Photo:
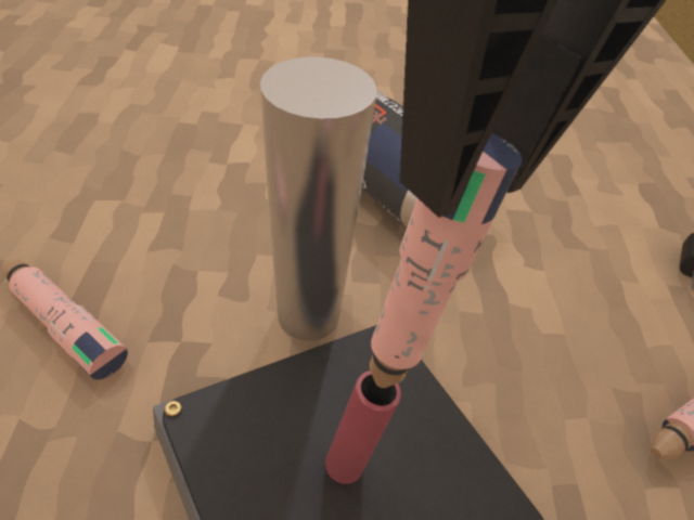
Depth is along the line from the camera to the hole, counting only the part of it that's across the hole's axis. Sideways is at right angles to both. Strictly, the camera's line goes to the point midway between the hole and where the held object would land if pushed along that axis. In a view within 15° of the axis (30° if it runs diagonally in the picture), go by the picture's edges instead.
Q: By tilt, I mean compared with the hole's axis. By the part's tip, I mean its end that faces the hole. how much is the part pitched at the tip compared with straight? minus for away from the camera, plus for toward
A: +2°
